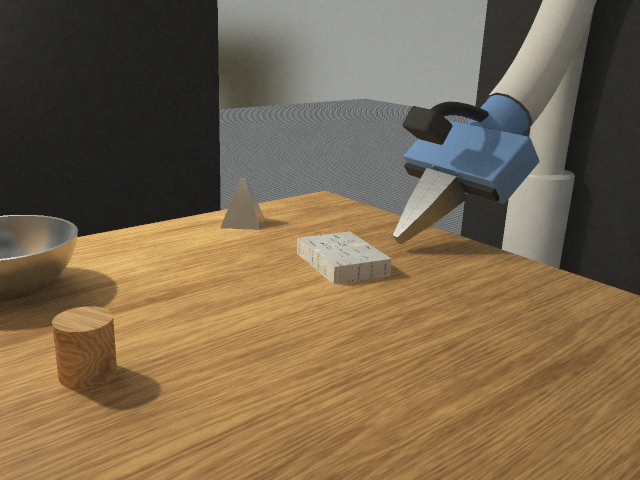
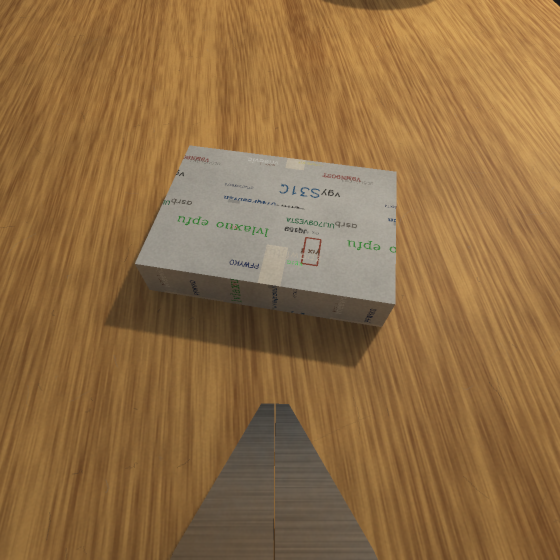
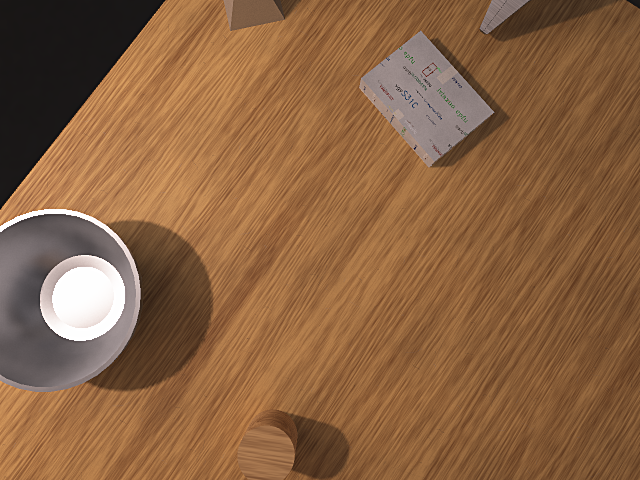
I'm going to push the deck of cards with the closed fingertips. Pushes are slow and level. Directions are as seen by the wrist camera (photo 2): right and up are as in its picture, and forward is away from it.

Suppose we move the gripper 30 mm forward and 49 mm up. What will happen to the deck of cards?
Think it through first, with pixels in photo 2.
The push goes from [274, 418] to [277, 247].
In photo 2, it goes mostly up.
The center of mass is at [277, 228]. Projected to the push's height, it's at [277, 221].
The push's line passes through the center of mass.
Pushing up, through the center of mass, slides it with almost no turn.
Answer: It slides along with almost no turn.
